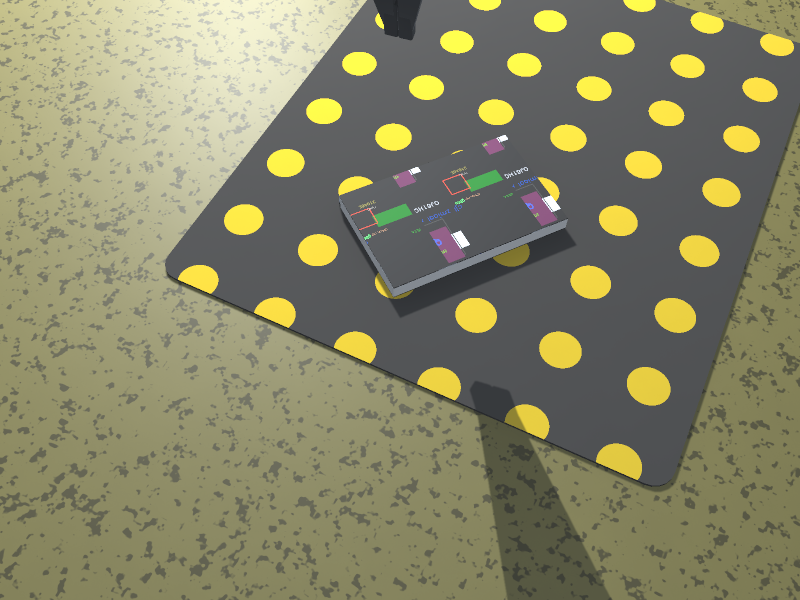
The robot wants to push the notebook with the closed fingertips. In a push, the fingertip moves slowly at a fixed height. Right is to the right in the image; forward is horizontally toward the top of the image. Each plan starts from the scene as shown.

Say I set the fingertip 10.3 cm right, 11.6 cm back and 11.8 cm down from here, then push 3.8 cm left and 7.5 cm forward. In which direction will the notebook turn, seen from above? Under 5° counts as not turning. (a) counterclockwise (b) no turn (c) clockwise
a

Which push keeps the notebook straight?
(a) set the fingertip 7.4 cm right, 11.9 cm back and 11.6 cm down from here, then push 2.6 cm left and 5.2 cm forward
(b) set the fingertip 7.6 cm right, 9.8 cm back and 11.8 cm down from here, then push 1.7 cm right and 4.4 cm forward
(a)

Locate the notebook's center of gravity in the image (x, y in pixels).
(452, 211)

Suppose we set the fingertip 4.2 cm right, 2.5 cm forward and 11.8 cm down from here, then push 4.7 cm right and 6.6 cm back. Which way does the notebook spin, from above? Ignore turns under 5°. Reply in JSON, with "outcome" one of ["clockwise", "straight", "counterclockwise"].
{"outcome": "clockwise"}

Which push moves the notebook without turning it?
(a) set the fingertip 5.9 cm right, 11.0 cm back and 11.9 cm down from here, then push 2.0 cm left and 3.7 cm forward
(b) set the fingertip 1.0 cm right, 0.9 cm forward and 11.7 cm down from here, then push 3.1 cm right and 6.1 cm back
(b)

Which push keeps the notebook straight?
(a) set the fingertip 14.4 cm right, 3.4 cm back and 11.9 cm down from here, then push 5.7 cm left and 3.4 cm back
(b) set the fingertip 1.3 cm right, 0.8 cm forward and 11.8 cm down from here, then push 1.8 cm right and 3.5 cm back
(b)

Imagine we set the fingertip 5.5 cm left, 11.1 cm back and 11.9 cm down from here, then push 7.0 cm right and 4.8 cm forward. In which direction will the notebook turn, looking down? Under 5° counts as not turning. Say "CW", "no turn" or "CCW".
no turn

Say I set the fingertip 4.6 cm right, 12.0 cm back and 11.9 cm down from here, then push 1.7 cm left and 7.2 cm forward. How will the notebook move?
It slides, and turns clockwise by about 20° (seen from above).

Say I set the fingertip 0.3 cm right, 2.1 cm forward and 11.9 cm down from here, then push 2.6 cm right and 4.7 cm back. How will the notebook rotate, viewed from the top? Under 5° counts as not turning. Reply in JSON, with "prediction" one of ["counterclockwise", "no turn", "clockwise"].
{"prediction": "no turn"}
